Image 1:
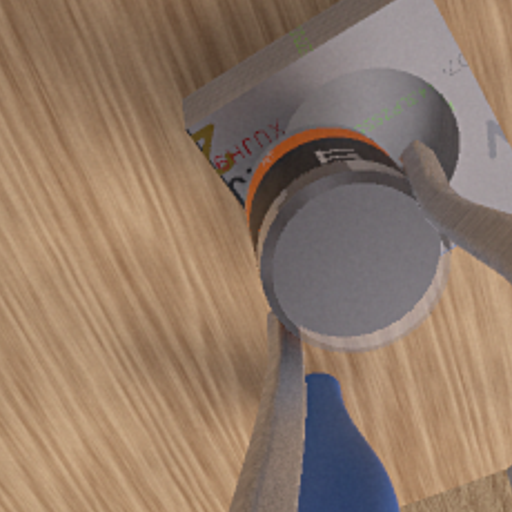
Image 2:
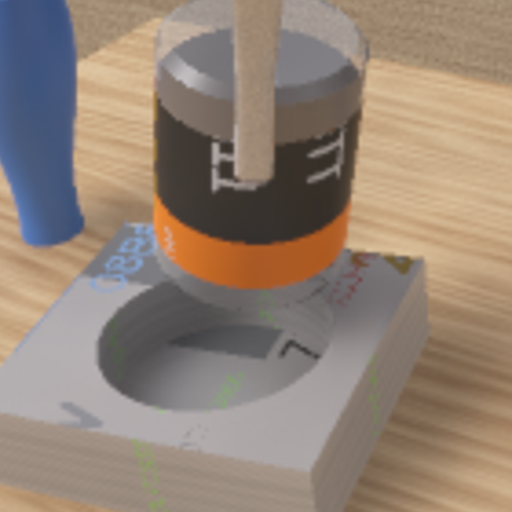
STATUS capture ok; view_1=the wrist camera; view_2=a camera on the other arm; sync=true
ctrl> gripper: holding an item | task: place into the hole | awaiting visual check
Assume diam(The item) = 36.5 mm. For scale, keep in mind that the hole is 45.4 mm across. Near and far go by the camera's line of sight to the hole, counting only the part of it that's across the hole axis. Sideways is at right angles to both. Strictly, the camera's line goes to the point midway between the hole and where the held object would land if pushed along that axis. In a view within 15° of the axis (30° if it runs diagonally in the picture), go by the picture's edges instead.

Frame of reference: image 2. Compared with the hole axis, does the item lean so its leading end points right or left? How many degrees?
8.2° left
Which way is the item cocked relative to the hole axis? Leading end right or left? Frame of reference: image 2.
Left
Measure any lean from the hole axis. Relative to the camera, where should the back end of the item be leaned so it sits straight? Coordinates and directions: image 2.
Away from the camera
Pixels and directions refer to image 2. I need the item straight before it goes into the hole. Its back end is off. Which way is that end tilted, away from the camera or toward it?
Toward the camera.
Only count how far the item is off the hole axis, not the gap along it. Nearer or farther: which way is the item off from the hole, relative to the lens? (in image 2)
Farther
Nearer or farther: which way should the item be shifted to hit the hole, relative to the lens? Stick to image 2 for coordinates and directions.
Nearer
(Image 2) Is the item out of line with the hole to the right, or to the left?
right
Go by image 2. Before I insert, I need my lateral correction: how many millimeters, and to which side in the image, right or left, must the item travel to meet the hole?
9.1 mm, left
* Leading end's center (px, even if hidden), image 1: [321, 197]
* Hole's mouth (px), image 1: [371, 155]
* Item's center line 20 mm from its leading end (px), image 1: [335, 222]
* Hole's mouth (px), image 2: [214, 334]
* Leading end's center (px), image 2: [249, 252]
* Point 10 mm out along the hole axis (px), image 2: [206, 290]
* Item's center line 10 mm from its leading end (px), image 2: [251, 211]
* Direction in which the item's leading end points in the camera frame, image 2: [-0.17, 0.73, 0.66]
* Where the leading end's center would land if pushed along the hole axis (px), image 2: [255, 291]
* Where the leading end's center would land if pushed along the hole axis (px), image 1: [315, 179]
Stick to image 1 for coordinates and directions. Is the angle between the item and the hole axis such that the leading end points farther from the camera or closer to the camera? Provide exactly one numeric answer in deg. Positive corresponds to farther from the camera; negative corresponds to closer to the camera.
+12.6
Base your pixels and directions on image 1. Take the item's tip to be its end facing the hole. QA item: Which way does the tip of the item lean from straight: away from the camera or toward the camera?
The tip leans 12.6° away from the camera.
